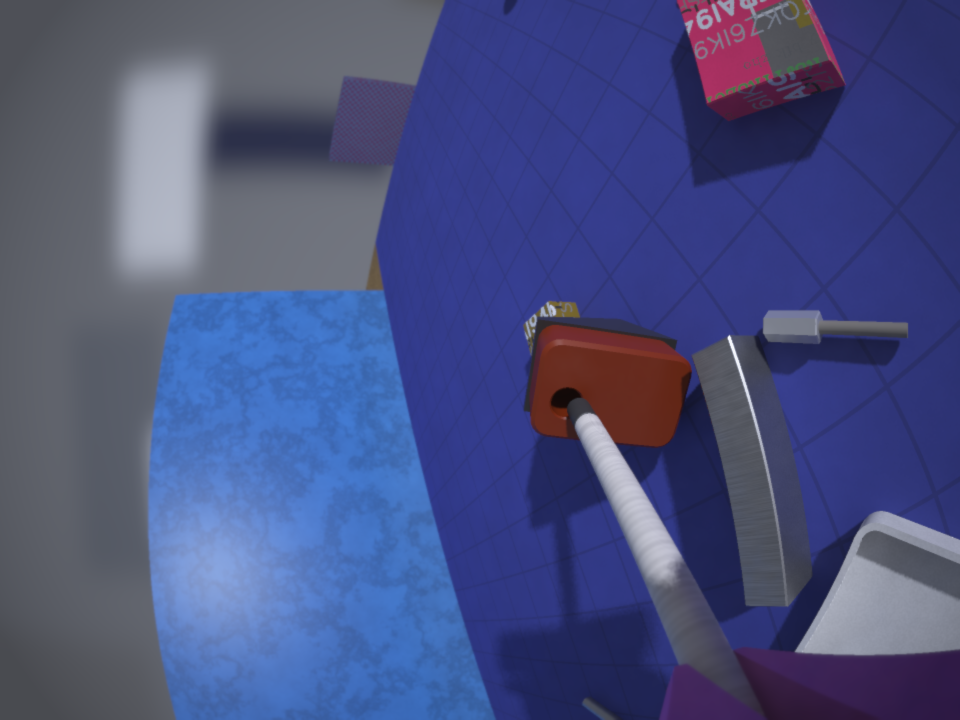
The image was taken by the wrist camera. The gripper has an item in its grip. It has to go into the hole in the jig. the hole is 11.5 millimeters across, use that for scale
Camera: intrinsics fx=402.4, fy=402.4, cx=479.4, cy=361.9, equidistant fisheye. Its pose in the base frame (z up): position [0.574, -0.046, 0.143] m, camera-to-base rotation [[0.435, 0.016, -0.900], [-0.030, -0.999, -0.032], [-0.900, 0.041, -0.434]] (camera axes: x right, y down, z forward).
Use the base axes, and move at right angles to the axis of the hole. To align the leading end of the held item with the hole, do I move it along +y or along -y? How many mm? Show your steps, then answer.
Move right ≈ -3.4 mm, along [0.57, 0.27, -0.77]
Move to the far side ≈ -2.1 mm, along [-0.07, -0.93, -0.37]
y: -3.4 × 0.27 + -2.1 × -0.93 = 1.0 mm
Answer: +y, 1.0 mm
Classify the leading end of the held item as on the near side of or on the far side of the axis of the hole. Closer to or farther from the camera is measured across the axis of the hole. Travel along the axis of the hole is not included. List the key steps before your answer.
Leading end at [577, 407], hole at [566, 403]
Gap along the axis ≈ 1.8 mm
Pushed straight in, it lands at [577, 405]
Its miss has a component of 5.2 px to the far side
Scale that way ≈ 2.52 px/mm
Offset = 5.2 / 2.52 = 2.1 mm
Answer: far side
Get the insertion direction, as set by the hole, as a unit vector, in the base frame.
[-0.82, 0.26, -0.51]
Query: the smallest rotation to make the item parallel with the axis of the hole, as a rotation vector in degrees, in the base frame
[-1, -5, -1]
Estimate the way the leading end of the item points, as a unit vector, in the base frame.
[-0.87, 0.26, -0.43]
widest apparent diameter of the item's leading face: 18 px
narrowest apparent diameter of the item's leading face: 16 px
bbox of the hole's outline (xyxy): [551, 388, 582, 417]
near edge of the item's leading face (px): [575, 400]
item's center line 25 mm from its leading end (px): [596, 440]
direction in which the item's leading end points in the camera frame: [0.00, -0.29, 0.96]
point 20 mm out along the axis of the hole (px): [573, 428]
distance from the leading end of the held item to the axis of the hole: 4.0 mm
